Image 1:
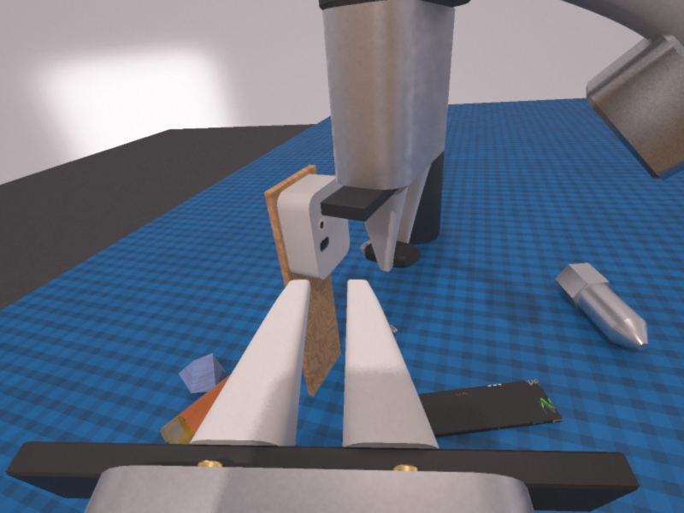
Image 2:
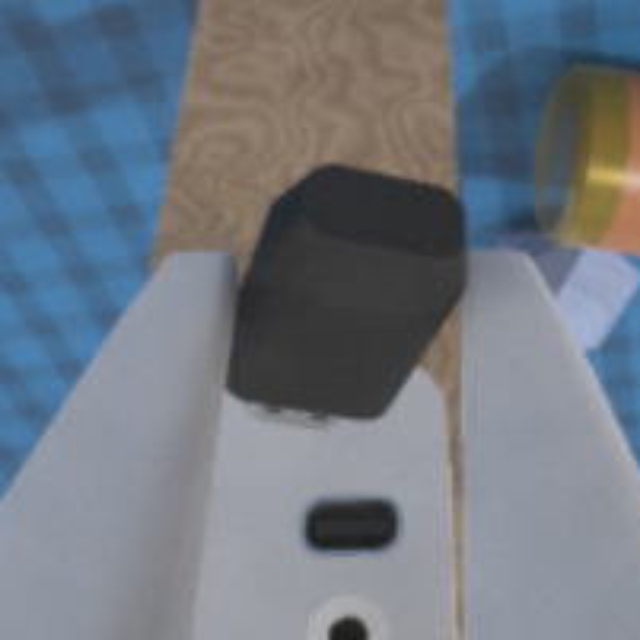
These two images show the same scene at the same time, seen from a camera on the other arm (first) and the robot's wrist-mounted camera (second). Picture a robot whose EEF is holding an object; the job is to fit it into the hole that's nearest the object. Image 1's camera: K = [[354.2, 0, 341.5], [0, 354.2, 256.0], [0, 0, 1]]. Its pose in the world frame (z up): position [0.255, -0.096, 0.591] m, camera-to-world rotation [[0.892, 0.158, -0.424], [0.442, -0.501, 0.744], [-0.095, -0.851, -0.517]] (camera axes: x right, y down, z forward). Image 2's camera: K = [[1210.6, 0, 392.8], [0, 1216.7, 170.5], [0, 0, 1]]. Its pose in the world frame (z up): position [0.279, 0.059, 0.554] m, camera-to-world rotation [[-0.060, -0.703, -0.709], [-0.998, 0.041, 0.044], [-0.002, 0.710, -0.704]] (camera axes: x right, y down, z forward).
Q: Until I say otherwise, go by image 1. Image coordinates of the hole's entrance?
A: (324, 243)
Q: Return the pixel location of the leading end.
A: (366, 246)
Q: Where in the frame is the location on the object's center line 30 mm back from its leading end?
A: (405, 256)
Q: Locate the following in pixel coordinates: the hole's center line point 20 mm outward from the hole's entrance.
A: (352, 248)
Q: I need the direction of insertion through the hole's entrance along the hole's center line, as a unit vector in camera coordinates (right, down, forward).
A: [-0.89, -0.16, 0.42]
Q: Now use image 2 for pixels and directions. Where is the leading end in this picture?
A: (292, 399)
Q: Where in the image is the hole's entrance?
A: (351, 524)
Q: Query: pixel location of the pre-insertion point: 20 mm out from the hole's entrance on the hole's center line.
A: (335, 432)
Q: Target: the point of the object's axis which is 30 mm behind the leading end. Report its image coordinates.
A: (369, 244)
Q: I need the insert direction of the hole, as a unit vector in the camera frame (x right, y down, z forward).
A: [0.06, 0.70, 0.71]
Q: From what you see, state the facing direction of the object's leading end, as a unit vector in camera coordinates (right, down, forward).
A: [-0.28, 0.58, 0.77]
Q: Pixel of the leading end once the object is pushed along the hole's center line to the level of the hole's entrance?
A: (320, 532)
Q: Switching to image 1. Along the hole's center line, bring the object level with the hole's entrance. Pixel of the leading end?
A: (327, 240)
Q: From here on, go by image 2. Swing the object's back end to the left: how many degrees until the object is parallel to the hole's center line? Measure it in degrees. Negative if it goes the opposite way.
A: 18
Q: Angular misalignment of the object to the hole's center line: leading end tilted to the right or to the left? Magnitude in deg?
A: left, 18°
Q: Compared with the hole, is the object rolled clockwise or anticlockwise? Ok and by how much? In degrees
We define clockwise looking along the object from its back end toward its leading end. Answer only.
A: clockwise, 1°
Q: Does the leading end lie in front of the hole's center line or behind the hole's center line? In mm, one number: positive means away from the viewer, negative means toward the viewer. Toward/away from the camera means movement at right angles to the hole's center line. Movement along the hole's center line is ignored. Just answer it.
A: -0.1
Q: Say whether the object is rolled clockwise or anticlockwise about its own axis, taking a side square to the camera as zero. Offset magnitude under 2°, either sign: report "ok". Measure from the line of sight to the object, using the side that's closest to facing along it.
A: anticlockwise
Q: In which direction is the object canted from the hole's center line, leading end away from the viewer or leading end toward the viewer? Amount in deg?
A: away, 12°
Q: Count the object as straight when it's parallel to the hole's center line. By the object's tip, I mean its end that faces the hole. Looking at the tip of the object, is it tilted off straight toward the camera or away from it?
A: Away
